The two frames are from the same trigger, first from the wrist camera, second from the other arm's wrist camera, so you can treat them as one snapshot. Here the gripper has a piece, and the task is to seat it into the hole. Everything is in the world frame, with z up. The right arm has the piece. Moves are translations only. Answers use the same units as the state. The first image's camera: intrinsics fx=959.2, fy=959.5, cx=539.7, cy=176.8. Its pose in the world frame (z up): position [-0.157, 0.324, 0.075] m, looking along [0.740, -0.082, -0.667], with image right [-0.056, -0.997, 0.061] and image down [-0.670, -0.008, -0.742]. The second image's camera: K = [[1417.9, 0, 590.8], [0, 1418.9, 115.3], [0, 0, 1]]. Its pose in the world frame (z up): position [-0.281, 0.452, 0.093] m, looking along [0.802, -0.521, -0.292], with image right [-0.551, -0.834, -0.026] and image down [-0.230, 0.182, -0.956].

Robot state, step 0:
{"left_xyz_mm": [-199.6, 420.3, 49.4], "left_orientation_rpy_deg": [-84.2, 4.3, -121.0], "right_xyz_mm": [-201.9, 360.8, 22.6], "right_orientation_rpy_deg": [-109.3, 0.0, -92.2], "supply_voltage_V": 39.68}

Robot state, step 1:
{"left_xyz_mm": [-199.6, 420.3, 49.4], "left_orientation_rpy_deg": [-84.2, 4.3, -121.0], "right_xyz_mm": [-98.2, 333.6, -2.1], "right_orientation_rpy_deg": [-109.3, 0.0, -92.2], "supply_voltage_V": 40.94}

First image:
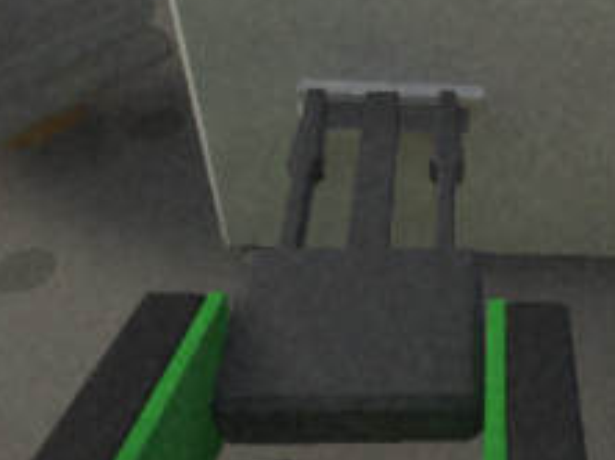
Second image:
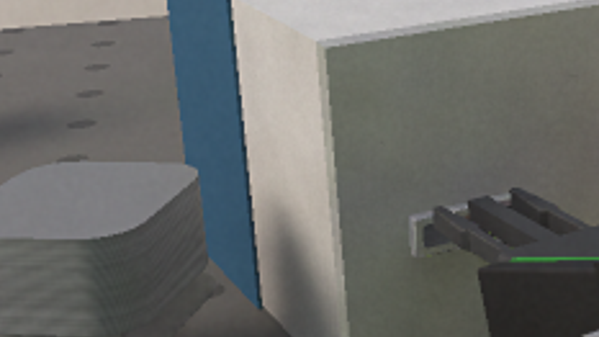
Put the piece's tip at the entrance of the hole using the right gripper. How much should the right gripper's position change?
[3.0, -0.6, -4.7]
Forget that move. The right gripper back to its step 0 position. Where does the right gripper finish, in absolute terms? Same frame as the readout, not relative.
[-201.9, 360.8, 22.6]
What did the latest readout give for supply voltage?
40.94 V
